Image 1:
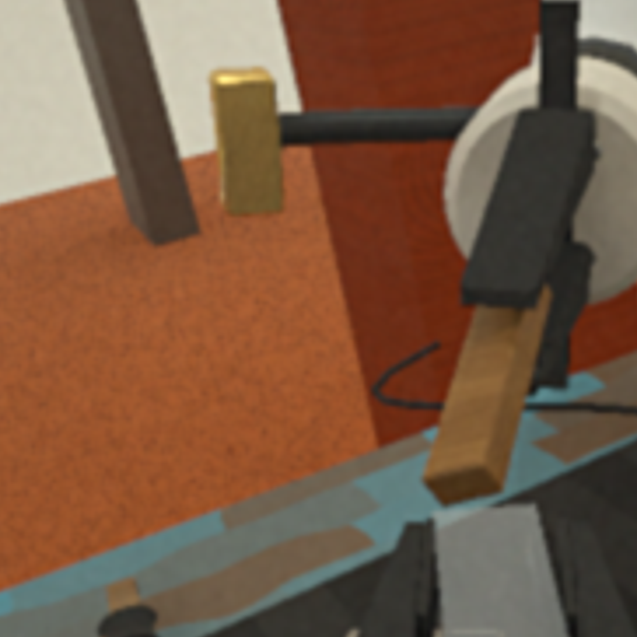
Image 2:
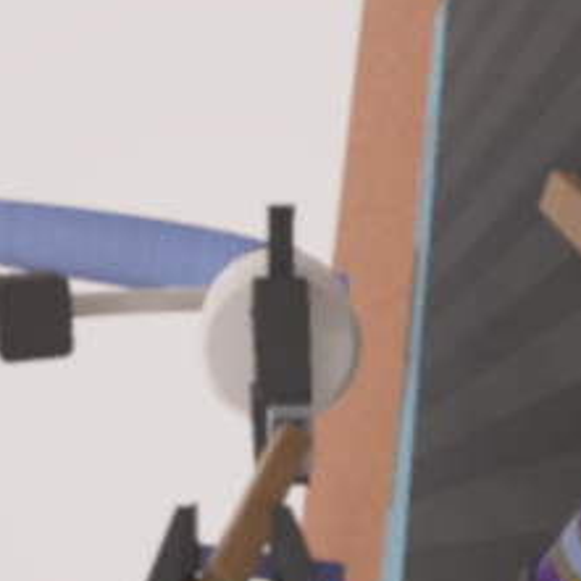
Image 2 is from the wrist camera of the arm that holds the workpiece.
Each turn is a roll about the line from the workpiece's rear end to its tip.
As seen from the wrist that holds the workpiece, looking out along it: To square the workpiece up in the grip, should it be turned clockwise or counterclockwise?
counterclockwise
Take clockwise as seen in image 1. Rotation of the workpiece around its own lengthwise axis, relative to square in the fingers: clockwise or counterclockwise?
counterclockwise
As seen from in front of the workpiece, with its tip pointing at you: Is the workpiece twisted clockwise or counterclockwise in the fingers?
counterclockwise
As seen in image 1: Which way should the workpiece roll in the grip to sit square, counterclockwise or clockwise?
clockwise
